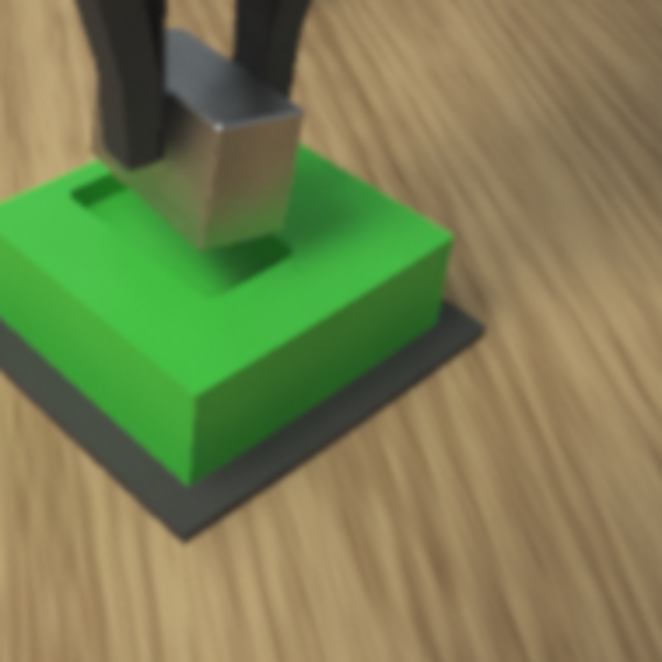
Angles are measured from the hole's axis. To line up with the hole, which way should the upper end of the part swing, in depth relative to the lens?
Toward the lens
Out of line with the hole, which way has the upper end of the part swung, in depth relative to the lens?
Away from the lens
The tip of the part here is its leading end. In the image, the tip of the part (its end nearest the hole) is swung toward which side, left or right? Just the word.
left
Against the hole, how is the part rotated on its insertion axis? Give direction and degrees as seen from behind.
Clockwise 8°
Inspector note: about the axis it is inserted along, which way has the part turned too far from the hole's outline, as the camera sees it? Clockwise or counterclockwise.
clockwise
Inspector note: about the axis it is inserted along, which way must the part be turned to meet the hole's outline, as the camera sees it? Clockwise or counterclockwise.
counterclockwise
